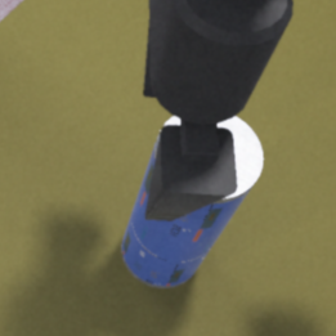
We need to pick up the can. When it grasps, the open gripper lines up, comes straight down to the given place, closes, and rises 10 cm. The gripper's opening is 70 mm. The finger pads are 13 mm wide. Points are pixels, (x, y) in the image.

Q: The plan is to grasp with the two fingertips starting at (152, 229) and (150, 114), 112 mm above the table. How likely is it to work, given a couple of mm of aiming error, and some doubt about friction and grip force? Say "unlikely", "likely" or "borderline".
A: unlikely
